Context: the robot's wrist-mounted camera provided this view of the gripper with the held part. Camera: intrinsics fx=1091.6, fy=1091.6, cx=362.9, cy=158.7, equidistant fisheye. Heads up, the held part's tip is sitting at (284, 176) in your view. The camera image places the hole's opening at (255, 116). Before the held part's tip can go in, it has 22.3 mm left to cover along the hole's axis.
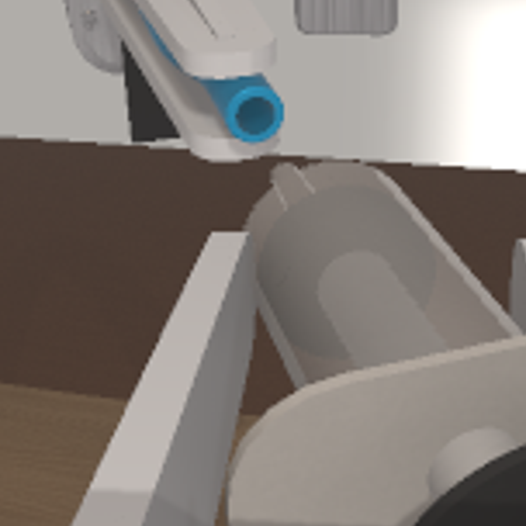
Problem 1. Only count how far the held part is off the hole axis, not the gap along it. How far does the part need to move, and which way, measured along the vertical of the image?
1 mm toward the top
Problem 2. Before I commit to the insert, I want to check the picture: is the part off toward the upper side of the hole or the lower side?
It's off toward the lower side in the picture.
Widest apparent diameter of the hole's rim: 40 px
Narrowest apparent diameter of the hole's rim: 37 px
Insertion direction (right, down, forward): [-0.31, -0.38, 0.87]
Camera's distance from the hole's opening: 17.6 cm
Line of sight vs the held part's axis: 27.6 degrees
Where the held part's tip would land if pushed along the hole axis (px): (250, 122)
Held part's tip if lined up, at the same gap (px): (290, 169)
